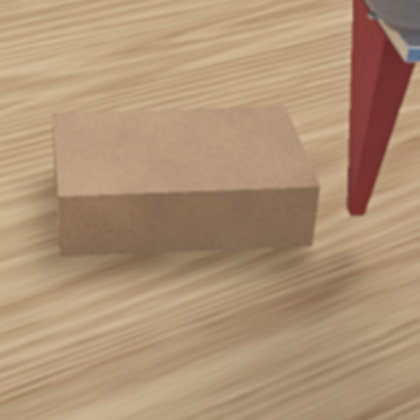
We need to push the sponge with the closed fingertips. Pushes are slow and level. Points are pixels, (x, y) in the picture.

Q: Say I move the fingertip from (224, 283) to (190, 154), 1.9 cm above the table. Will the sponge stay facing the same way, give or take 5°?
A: No
